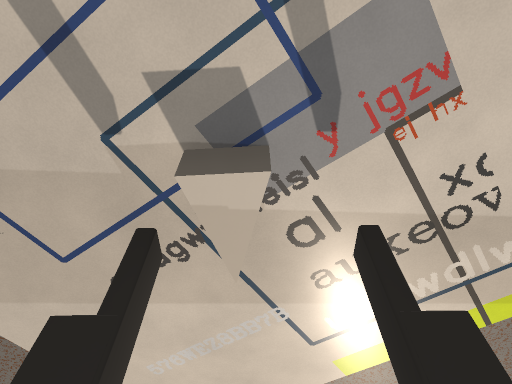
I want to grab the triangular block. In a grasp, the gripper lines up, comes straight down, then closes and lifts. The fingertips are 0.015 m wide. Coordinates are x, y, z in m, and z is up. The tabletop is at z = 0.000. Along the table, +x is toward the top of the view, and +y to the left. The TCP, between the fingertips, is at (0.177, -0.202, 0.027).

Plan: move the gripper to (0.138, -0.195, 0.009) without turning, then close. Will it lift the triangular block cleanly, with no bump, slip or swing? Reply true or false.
false

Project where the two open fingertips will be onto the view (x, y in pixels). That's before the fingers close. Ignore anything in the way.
(167, 282) and (318, 280)
